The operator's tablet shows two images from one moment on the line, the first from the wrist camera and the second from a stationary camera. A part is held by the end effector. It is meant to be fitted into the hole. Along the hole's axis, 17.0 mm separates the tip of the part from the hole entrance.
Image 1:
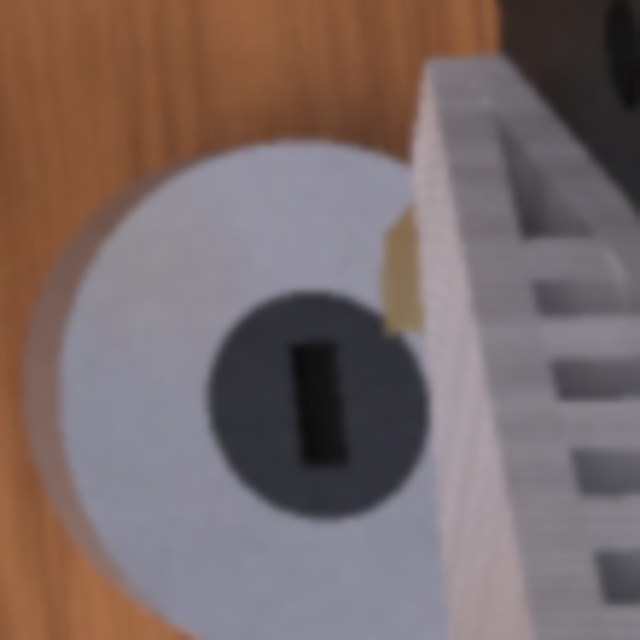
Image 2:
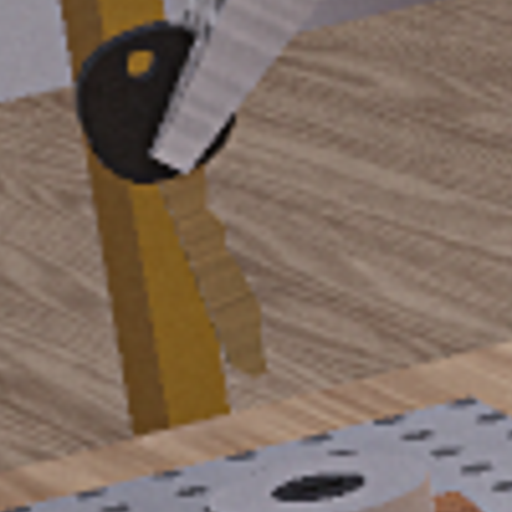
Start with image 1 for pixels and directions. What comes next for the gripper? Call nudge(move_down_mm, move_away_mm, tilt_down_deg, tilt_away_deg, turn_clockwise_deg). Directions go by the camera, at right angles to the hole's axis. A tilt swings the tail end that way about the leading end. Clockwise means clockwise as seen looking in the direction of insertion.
nudge(5.3, 1.0, 11, 8, -1)
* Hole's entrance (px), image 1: (318, 404)
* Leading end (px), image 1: (408, 312)
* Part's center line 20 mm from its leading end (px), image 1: (501, 221)
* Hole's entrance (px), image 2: (318, 487)
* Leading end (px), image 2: (259, 372)
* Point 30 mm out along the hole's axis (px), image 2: (283, 267)
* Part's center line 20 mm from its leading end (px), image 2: (207, 238)
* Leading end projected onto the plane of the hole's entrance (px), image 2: (279, 496)
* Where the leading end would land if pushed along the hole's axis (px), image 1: (305, 307)
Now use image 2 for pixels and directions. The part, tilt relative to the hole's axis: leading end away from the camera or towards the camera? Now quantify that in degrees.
9 deg away
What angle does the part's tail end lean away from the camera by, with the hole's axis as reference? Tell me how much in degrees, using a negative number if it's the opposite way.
-9
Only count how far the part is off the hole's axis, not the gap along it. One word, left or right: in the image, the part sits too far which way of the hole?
left
